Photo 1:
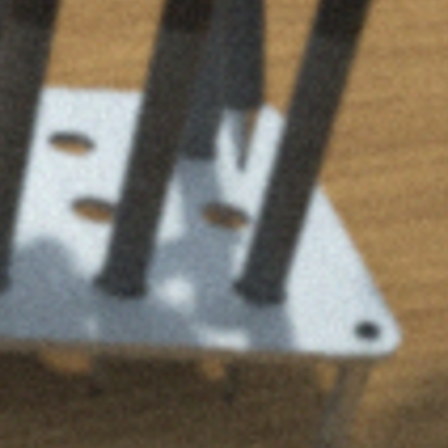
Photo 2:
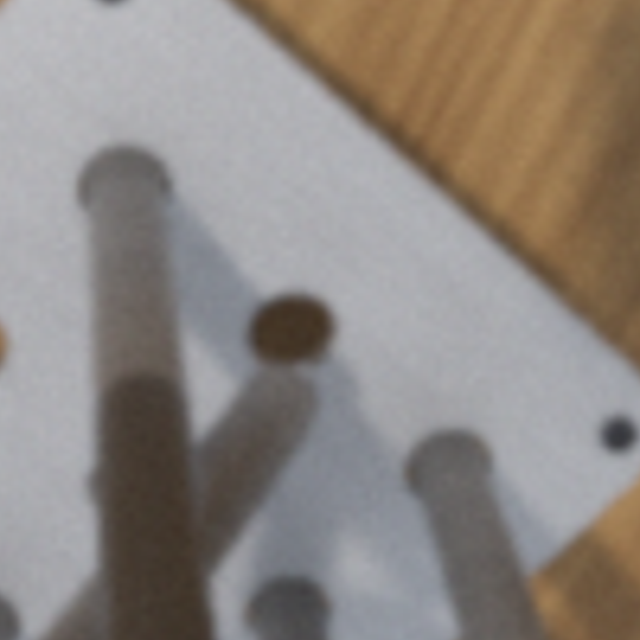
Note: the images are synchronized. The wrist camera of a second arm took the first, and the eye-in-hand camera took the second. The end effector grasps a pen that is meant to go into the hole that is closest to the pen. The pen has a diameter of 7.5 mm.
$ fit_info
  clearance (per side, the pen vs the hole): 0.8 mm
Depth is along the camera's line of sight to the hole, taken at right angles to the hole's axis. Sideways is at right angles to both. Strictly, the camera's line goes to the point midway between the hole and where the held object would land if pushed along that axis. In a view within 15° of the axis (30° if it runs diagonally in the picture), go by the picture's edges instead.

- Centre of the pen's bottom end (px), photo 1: [242, 173]
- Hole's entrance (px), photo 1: [225, 215]
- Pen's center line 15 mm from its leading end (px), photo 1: [242, 86]
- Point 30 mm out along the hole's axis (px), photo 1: [266, 62]
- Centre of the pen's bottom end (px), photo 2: [307, 365]
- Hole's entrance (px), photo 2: [292, 333]
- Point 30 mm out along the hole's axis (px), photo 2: [326, 481]
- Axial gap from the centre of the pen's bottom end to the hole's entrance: 8.6 mm
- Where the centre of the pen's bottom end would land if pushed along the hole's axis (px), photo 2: [298, 326]
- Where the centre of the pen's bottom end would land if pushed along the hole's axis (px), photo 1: [230, 215]

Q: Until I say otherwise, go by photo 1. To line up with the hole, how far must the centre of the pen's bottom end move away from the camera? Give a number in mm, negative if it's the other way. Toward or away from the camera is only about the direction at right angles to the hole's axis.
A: -0.4

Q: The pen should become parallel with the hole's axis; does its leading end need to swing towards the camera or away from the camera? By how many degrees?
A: 15° away

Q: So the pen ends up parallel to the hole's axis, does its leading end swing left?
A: Yes

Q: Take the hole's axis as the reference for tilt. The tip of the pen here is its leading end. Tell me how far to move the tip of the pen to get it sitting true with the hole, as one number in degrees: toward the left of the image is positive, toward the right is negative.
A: 14°

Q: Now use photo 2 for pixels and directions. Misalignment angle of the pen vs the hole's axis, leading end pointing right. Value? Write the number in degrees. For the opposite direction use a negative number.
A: 16

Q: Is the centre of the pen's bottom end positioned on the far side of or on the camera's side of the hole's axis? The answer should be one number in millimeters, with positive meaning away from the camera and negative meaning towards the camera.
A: -0.6
